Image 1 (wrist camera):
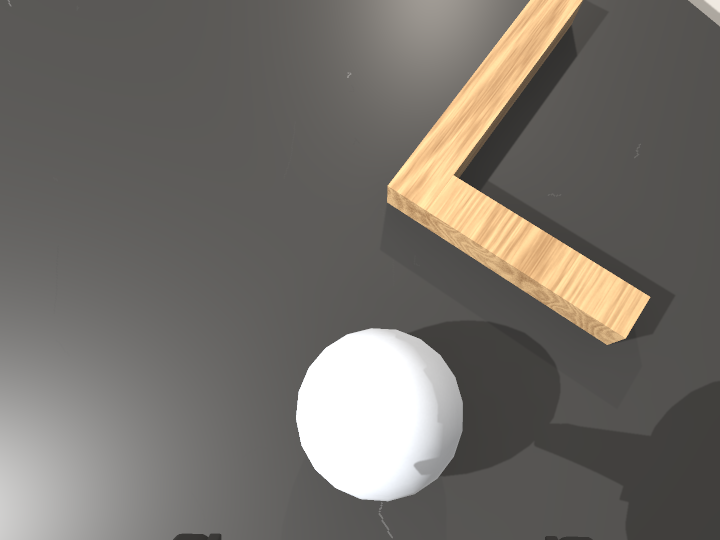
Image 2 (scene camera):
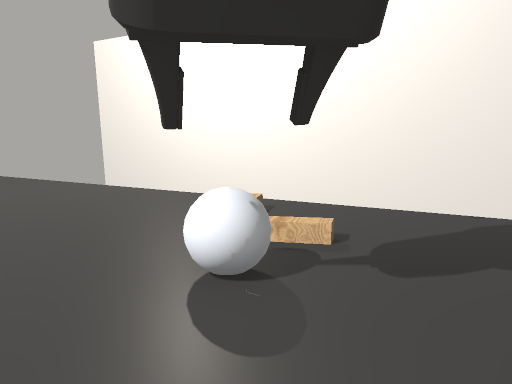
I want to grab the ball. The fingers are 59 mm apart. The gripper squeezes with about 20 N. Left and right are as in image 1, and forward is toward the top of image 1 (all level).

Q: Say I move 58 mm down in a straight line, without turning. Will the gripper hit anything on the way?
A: No.
